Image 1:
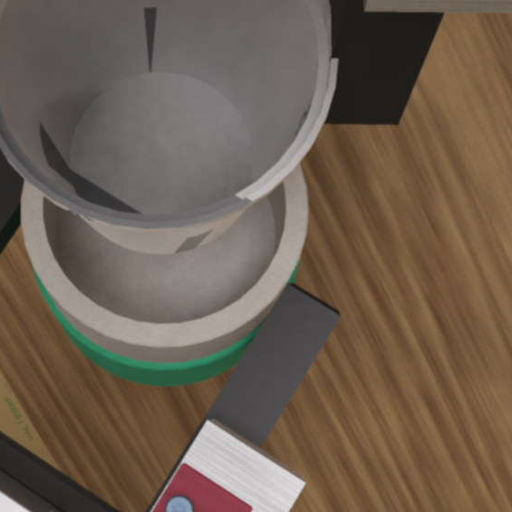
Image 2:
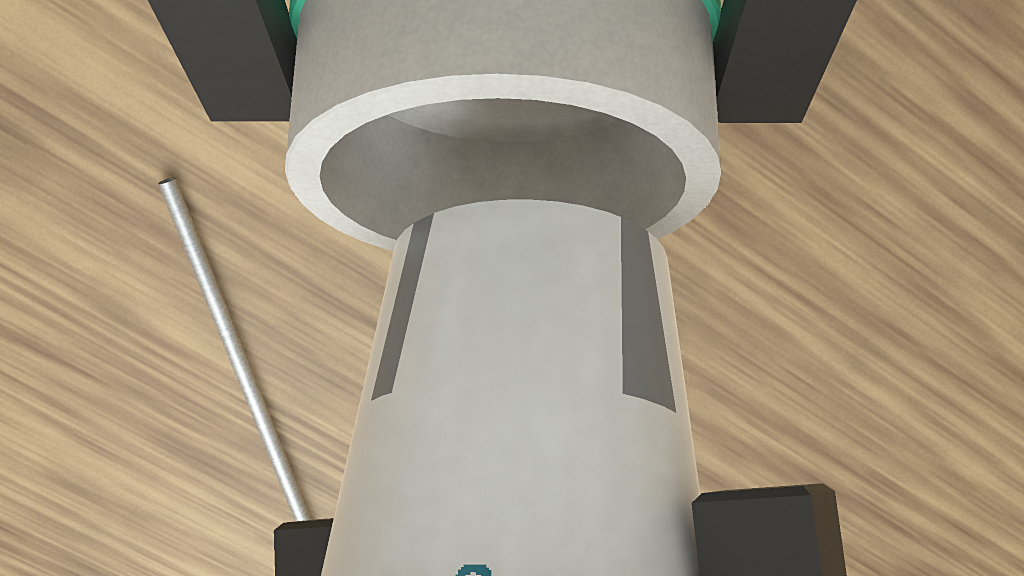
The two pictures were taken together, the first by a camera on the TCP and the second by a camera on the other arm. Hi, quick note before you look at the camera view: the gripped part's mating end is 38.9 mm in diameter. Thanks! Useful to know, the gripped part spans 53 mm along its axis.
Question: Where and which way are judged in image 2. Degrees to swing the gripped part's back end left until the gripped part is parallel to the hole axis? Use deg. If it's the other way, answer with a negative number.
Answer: -2
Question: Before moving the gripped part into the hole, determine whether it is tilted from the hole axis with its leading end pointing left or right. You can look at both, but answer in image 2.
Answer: Right
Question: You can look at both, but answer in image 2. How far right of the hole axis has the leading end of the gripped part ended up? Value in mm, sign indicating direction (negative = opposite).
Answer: 4.0
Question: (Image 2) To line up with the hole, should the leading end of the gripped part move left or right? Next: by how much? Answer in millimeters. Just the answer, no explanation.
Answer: 4.0 mm left
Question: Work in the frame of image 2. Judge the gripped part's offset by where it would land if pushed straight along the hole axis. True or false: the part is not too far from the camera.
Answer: False
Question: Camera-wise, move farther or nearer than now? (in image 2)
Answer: Nearer
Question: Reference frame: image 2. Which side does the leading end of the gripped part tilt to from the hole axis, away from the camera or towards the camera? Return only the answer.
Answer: Away
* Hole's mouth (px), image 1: (164, 204)
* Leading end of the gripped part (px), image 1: (161, 160)
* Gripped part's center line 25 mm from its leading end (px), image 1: (158, 117)
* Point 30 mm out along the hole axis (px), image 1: (162, 150)
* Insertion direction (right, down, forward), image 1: [0.02, 0.25, 0.97]
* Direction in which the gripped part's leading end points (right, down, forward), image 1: [0.02, 0.19, 0.98]
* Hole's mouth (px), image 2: (503, 190)
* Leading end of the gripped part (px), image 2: (530, 263)
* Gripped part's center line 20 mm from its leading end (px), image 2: (524, 398)
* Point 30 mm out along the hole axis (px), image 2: (499, 398)
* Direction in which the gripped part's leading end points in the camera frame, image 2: [0.04, -0.92, 0.39]
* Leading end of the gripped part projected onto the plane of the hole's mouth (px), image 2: (530, 205)
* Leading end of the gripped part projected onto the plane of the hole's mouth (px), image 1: (161, 175)
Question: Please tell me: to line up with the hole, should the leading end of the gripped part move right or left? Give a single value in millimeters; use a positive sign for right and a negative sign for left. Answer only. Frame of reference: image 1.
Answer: 0.4
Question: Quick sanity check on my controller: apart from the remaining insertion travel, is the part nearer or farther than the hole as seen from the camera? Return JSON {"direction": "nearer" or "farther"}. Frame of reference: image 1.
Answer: {"direction": "farther"}
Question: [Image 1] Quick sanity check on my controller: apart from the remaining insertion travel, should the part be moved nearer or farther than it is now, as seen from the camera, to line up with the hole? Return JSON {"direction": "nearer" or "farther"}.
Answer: {"direction": "nearer"}
